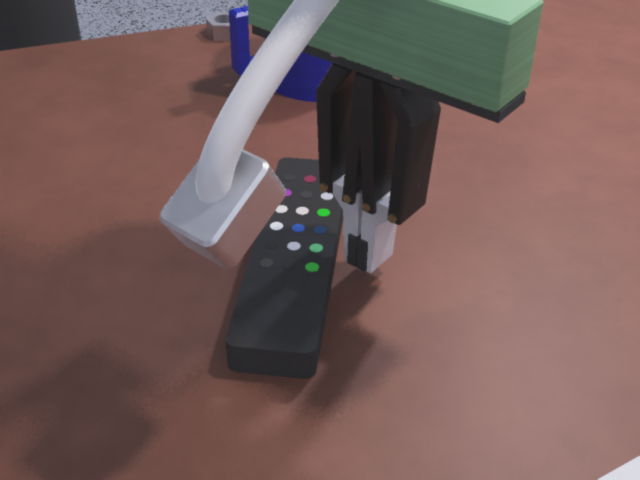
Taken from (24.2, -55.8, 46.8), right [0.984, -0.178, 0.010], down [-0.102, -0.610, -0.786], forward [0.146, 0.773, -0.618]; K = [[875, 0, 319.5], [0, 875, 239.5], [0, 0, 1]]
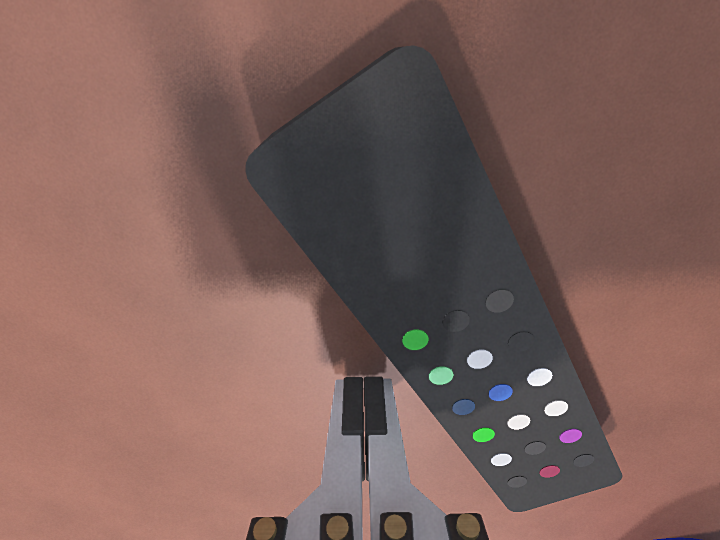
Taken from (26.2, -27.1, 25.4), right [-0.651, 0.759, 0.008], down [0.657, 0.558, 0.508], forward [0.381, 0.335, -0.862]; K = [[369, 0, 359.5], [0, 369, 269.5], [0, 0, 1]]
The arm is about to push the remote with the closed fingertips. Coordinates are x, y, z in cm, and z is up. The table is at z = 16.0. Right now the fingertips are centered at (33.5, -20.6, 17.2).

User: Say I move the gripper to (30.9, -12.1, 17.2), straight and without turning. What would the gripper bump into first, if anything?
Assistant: The remote

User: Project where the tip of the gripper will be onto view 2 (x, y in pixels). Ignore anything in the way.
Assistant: (579, 464)

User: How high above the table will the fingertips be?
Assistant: 1.2 cm

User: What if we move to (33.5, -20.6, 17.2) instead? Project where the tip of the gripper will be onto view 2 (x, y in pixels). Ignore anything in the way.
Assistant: (362, 402)

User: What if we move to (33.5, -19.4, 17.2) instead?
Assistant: (390, 417)

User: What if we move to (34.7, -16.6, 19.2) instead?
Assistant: (432, 523)
